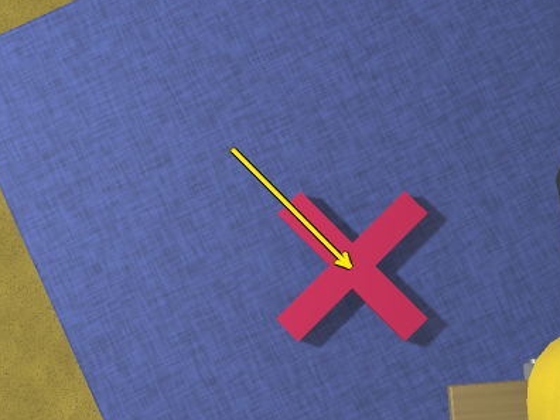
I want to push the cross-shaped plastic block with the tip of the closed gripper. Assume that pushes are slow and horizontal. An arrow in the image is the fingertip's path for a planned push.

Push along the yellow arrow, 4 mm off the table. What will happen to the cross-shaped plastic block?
It slides along with almost no turn.
